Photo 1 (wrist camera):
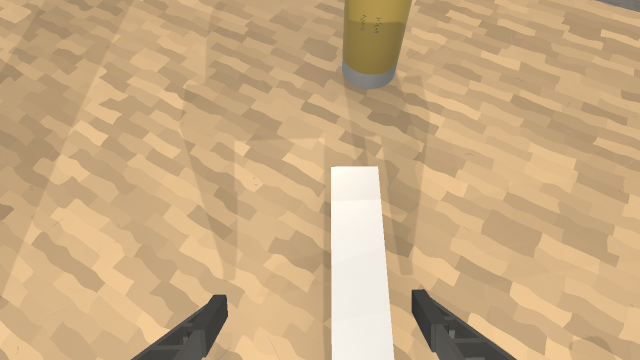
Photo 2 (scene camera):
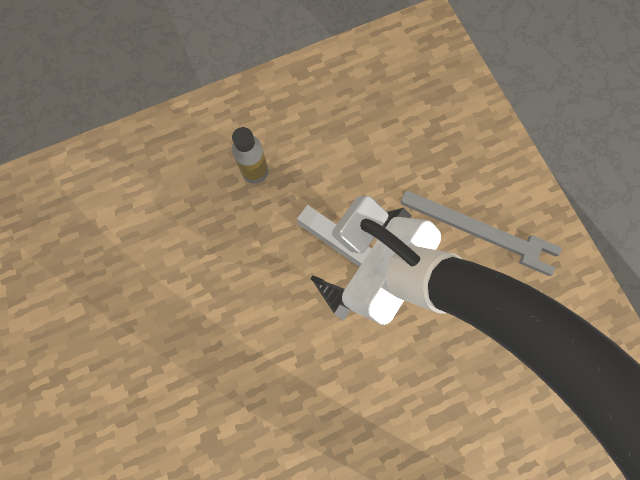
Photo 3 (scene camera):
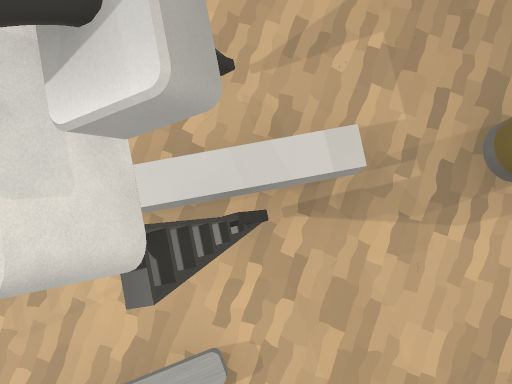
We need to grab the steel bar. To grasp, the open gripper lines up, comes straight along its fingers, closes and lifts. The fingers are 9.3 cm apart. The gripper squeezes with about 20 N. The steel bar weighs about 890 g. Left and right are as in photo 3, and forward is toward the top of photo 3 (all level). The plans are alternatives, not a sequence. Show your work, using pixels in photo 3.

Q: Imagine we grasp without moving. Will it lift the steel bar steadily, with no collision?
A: Open fingertips: (228, 72) and (258, 211)
Their height above the table: 1.4 cm
Way in: clear.
The fingers overlap it by 2.4 cm from their tips.
Width at the pads: 2.5 cm
Once gripped, the pads press on it head-on.
Weight: about 890 g
Center of mass: (247, 170)
The pads can hold that.
Answer: Yes

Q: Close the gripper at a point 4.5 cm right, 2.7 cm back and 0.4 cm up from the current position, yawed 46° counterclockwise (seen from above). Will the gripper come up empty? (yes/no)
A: Open fingertips: (251, 142) and (380, 219)
Their height above the table: 1.8 cm
Way in: a finger hits the steel bar at (237, 158).
Answer: yes

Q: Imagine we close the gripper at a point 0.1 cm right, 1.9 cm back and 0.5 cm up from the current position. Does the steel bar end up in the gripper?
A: Open fingertips: (228, 98) and (259, 241)
Their height above the table: 1.9 cm
Way in: clear.
The fingers overlap it by 1.8 cm from their tips.
Width at the pads: 2.6 cm
Once gripped, the pads press on it head-on.
Weight: about 890 g
Center of mass: (247, 170)
The pads can hold that.
Answer: Yes

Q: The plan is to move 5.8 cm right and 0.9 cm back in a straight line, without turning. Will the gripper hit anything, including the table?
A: Path of the gripper's tip: (243, 140) to (334, 154)
Height above the table: 1.4 cm to 1.4 cm
Nothing is in the way.
Answer: No
